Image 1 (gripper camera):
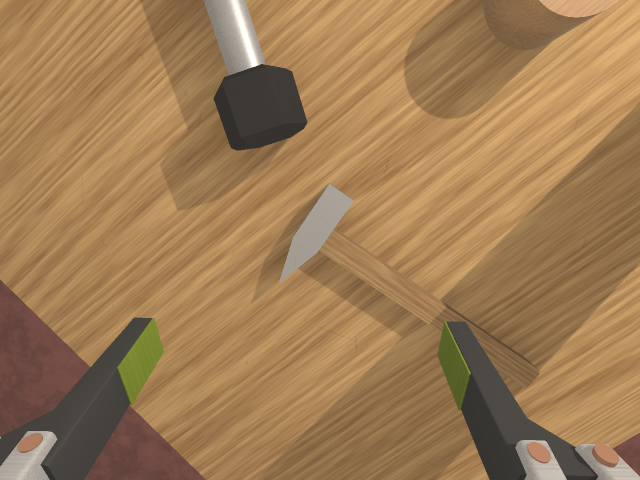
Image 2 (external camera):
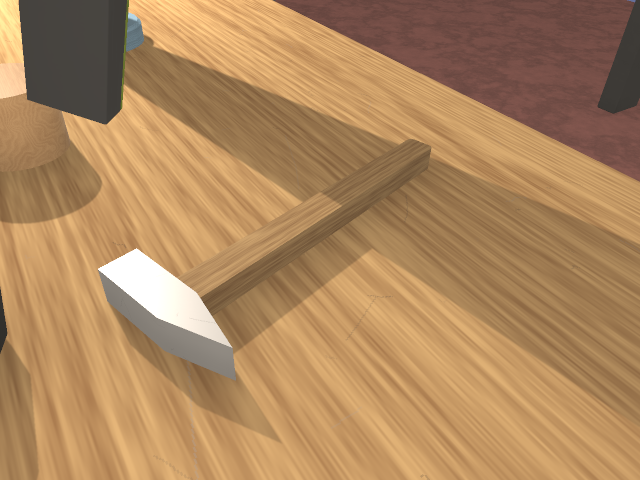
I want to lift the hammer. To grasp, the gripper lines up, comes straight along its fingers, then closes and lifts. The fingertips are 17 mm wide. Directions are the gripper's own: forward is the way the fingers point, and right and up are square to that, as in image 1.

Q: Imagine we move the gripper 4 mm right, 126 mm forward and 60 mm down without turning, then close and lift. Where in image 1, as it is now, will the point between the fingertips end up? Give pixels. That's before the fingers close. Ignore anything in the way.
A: (318, 283)

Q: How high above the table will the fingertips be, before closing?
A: -5 mm

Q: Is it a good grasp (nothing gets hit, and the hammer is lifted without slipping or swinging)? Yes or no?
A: No

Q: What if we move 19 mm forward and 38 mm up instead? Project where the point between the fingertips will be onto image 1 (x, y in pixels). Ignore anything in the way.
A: (299, 223)

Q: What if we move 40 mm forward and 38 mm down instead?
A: (306, 339)

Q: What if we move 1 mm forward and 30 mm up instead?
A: (296, 268)

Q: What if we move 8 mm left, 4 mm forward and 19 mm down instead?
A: (282, 365)

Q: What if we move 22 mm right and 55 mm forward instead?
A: (349, 264)

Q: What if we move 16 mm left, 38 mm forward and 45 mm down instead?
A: (277, 351)

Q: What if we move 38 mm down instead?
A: (301, 405)
